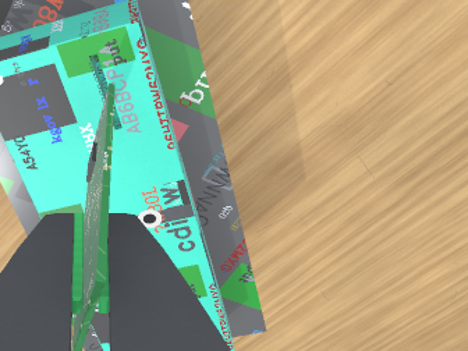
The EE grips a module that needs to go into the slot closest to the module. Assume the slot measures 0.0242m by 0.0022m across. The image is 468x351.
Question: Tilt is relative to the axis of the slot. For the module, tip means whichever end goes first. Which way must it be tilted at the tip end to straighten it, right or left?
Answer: left
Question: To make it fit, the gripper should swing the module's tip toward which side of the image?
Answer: Left
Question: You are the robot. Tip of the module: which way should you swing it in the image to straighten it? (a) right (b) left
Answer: b
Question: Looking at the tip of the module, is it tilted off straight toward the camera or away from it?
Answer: Toward
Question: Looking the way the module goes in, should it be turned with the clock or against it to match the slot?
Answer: Against it
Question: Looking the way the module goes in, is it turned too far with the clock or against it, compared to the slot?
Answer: With it
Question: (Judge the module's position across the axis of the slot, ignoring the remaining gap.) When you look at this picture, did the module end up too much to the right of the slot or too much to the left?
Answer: left
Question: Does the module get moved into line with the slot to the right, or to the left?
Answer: right
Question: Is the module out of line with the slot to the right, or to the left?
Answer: left
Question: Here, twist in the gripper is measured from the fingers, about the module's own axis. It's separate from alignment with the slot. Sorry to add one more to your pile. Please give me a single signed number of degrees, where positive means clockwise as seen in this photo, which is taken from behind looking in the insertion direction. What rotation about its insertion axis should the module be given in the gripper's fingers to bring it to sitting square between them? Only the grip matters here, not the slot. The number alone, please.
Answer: -12
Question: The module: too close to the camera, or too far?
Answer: Too far
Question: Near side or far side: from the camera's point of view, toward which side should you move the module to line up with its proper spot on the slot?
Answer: Near side
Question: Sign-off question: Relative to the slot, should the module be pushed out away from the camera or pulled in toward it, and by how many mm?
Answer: In toward the camera, 5 mm
